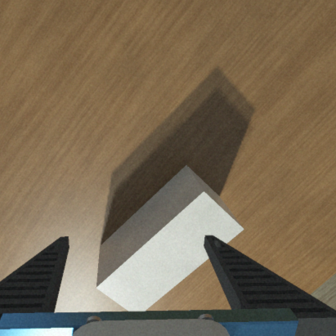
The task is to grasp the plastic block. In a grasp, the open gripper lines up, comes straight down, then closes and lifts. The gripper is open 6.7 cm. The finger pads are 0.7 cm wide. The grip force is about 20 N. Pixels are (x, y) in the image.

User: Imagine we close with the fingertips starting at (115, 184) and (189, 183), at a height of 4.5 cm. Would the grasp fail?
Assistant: Yes
